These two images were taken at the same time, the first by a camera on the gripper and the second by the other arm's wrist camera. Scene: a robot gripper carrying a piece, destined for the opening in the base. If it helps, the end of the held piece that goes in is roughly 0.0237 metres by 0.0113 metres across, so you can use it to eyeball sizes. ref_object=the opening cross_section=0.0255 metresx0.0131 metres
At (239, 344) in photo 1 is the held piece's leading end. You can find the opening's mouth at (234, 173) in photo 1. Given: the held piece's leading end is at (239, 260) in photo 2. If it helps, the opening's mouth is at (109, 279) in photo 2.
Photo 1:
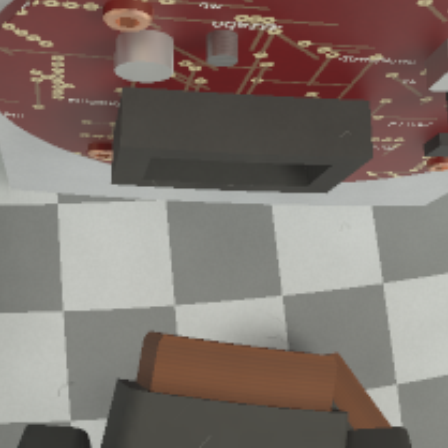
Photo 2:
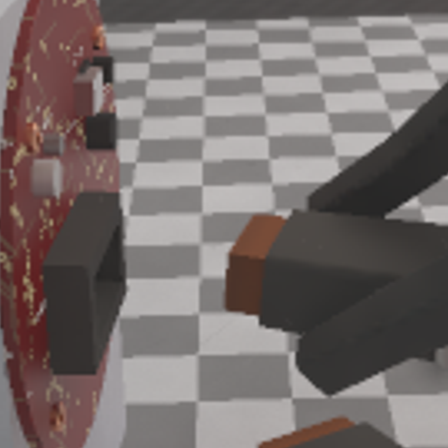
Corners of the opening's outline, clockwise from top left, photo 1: (151, 157), (332, 165), (307, 186), (142, 179)
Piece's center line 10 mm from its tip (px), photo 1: (228, 417)
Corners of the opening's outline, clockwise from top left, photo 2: (118, 221), (122, 281), (99, 342), (94, 278)
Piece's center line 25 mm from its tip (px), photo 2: (370, 279)
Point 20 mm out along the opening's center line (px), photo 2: (213, 281)
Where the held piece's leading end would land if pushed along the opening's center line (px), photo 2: (107, 258)
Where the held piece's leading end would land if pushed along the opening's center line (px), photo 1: (240, 165)
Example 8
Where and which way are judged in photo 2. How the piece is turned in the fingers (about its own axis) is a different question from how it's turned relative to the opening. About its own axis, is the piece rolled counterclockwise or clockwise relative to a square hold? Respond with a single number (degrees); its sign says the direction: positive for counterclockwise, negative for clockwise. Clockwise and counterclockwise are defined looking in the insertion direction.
-18
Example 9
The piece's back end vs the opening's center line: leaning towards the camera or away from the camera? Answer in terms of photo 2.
Towards
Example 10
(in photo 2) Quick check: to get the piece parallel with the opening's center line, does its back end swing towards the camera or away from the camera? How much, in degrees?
Away, 5 degrees
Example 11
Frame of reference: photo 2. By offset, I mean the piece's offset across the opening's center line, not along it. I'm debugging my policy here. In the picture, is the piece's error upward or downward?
Upward
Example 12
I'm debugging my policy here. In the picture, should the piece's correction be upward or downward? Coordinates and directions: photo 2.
Downward
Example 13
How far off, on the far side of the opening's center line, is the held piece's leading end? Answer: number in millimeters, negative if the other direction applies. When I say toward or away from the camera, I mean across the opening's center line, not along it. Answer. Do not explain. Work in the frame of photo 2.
-2
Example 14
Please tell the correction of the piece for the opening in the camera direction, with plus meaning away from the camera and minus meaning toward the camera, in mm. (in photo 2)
+2 mm
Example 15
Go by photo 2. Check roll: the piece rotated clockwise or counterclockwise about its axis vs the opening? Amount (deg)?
Clockwise, 5 degrees
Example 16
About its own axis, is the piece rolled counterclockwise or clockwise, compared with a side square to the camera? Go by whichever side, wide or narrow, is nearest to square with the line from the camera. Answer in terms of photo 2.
Counterclockwise
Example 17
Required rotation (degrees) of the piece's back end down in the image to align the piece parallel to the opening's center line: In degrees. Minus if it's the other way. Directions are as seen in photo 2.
-7
